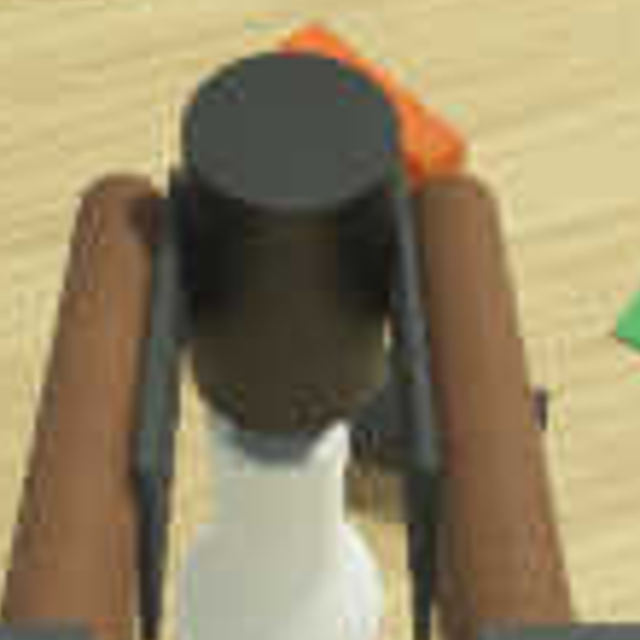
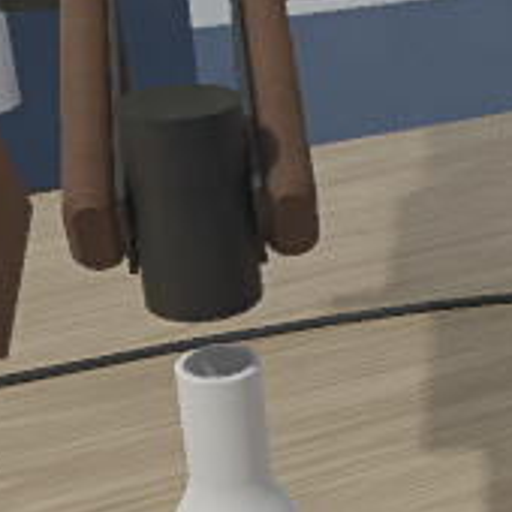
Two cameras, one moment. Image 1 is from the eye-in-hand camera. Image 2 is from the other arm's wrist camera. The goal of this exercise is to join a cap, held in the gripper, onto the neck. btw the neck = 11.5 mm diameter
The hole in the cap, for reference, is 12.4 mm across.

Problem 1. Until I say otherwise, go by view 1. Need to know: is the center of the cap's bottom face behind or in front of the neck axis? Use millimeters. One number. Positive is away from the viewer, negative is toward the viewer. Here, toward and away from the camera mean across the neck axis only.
-1.3
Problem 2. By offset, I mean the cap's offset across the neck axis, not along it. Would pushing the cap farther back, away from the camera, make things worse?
No
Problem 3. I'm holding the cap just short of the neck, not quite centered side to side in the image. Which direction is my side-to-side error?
Rightward.
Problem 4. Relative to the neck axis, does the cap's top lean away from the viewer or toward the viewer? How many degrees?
0.0 degrees
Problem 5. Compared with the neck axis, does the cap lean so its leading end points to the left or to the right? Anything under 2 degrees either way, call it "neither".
neither
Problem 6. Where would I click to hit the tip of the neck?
(275, 414)
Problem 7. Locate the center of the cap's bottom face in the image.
(285, 360)
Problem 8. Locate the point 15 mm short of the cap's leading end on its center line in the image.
(288, 233)
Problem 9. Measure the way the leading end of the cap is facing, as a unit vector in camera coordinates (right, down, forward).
[-0.02, 0.65, 0.76]
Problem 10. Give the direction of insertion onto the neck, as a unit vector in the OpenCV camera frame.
[0.00, 0.65, 0.76]
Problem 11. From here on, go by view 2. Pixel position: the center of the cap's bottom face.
(204, 299)
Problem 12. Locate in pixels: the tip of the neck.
(218, 362)
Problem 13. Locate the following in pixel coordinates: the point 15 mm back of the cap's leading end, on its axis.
(189, 189)
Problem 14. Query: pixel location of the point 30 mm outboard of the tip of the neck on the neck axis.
(192, 142)
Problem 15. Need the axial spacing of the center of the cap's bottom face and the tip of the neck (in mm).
8.6
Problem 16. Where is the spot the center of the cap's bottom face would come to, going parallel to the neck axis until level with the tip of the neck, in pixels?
(211, 358)
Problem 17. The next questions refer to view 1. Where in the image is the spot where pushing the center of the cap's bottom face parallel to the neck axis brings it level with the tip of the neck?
(285, 426)
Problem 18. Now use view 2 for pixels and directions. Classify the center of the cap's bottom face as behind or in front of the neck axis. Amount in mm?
1.3 mm behind
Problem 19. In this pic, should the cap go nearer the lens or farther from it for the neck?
Nearer
